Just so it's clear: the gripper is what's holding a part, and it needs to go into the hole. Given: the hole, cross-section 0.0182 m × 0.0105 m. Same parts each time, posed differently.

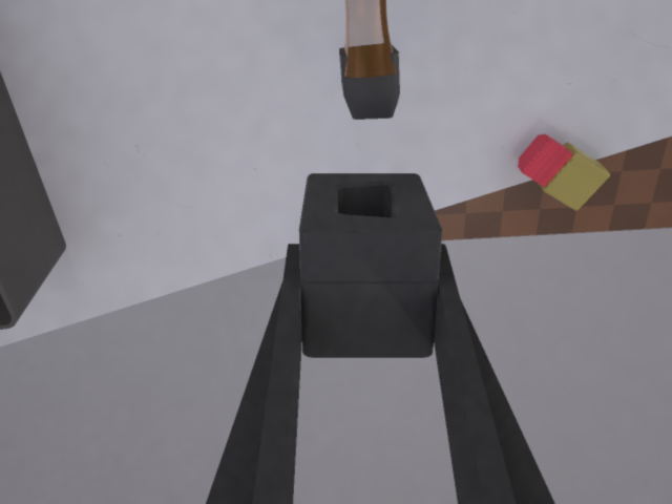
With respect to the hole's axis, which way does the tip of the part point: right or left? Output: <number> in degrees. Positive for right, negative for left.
+5
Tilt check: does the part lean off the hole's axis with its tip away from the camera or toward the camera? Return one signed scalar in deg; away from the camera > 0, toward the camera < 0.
0
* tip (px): (370, 112)

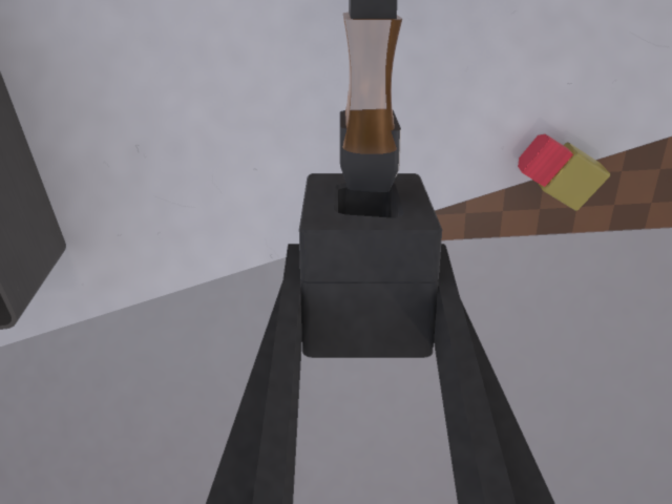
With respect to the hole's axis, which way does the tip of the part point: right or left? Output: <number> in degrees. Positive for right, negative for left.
0
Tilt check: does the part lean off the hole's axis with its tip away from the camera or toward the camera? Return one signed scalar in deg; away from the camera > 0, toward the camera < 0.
0
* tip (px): (367, 180)

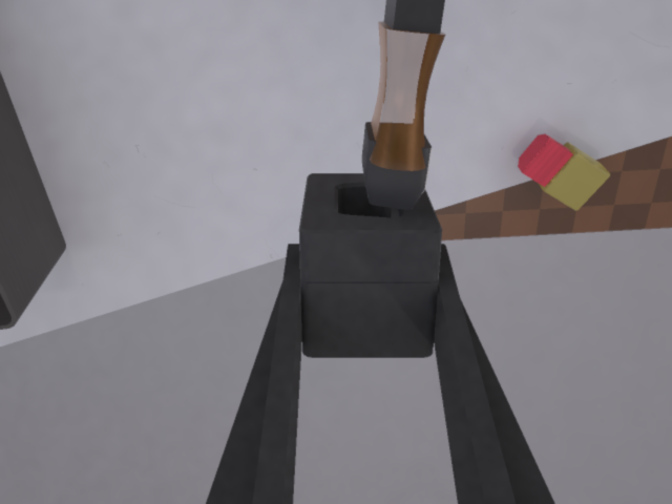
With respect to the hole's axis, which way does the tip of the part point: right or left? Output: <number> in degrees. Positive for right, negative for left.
-5
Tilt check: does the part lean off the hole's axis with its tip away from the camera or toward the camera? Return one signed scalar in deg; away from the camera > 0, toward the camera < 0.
-1
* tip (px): (388, 195)

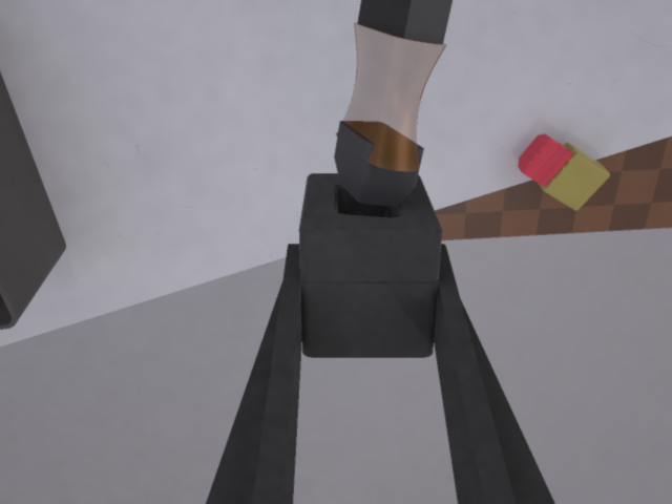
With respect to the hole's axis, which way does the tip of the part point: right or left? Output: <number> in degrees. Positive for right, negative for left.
-9
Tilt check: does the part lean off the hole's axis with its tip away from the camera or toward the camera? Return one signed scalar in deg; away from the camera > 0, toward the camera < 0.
-1
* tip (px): (366, 192)

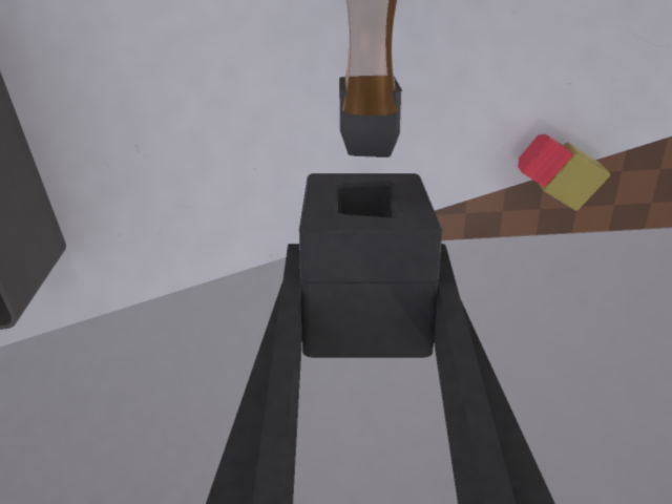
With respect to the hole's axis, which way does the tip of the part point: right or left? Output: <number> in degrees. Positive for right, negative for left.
0
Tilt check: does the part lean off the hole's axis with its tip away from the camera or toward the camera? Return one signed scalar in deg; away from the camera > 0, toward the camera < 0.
0
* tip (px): (367, 147)
